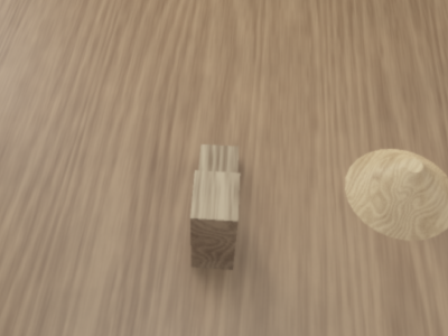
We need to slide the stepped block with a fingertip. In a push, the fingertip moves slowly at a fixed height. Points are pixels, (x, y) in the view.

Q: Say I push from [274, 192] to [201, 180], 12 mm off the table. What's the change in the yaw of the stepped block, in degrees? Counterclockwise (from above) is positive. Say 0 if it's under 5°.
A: 37
